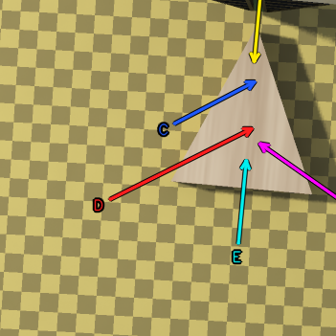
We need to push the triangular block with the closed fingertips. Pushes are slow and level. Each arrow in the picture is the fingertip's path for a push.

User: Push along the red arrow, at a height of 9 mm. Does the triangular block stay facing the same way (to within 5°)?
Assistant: No.
